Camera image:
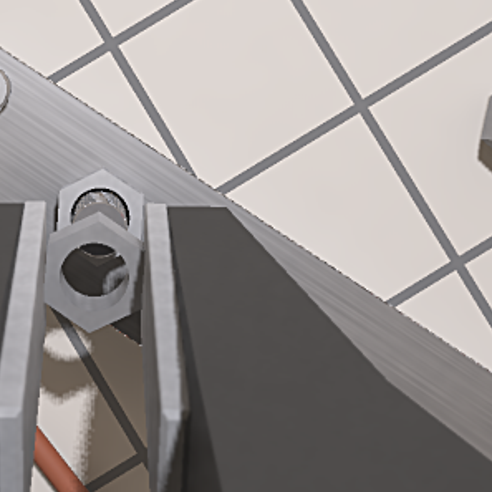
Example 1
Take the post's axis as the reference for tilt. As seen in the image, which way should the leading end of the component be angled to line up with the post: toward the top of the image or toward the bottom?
bottom
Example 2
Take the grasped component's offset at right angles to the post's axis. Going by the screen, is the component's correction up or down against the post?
The correction is up on the screen.
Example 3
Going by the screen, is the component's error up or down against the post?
The error is down on the screen.
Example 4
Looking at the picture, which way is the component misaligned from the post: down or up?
Down
